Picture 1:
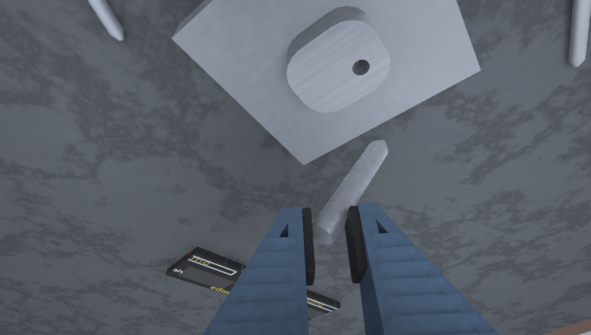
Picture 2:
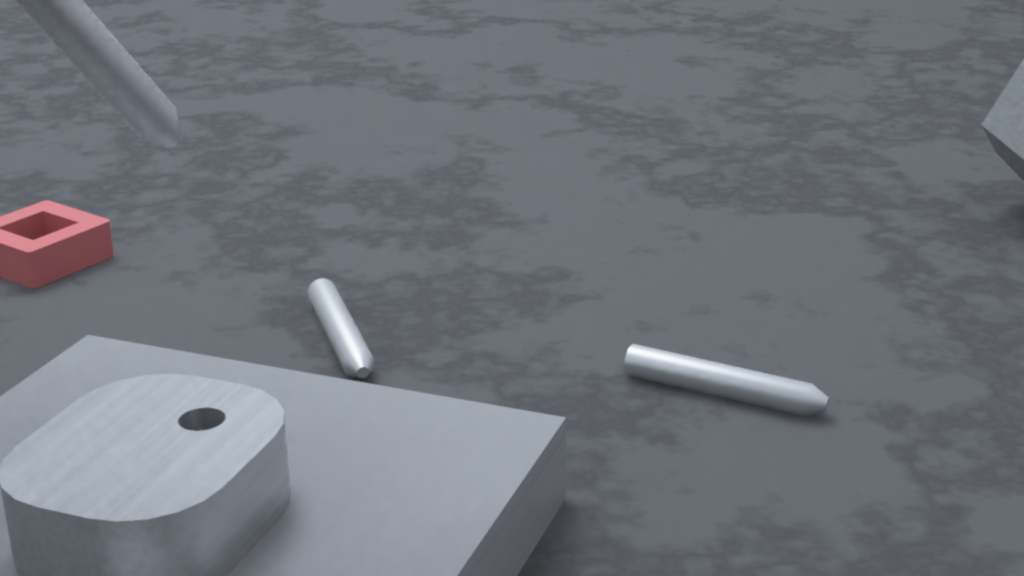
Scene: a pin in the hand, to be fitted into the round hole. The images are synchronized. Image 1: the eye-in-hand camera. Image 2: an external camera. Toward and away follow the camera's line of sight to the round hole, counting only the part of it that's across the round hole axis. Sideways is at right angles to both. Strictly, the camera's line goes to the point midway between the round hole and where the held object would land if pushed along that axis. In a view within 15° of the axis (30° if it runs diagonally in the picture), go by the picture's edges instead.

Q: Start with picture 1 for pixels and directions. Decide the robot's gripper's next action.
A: Swing the pin's tail end 29.8 degrees right and 16.2 degrees away from the camera, pivoting on its tip. Shift the pin 1 mm right and 2 mm toward the camera. Then push it straight in.
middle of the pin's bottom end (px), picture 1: [382, 142]
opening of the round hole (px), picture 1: [361, 67]
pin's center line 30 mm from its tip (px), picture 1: [335, 213]
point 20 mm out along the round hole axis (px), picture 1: [371, 97]
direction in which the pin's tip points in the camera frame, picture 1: [0.53, -0.59, 0.61]
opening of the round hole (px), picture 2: [201, 419]
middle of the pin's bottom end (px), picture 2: [174, 141]
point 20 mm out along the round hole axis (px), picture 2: [187, 285]
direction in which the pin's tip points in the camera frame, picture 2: [0.48, 0.64, 0.60]
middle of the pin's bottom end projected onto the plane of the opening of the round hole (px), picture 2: [205, 425]
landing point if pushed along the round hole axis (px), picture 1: [359, 72]
